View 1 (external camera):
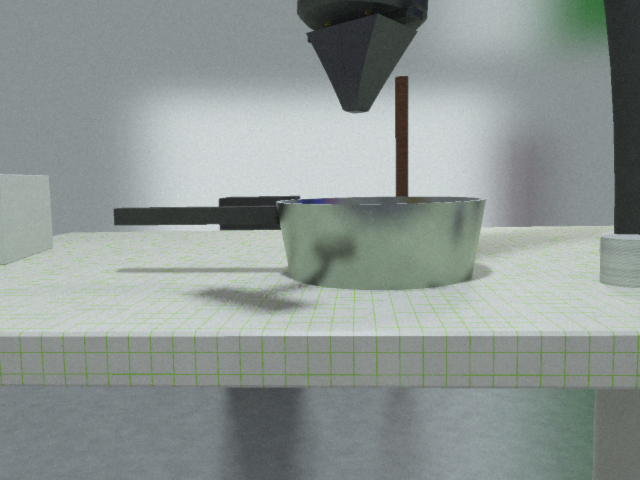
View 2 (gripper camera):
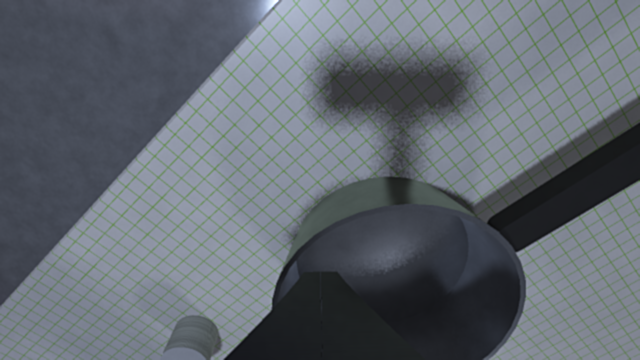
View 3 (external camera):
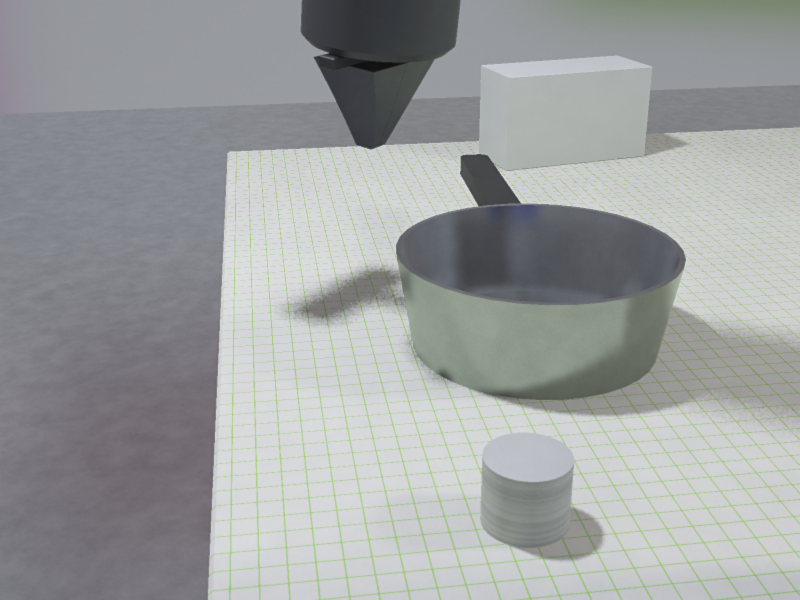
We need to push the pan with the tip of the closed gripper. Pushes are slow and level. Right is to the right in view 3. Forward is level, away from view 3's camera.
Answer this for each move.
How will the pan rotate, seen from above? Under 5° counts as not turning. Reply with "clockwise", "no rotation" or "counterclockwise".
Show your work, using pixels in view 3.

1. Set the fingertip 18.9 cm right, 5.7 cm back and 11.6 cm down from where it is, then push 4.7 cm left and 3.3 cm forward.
Center of mass: (532, 302)
Path: (710, 374) to (614, 349)
Looking along the push, its line passes 0.3 cm right of the center of mass.
That leaves almost no lever to turn it.
Answer: no rotation
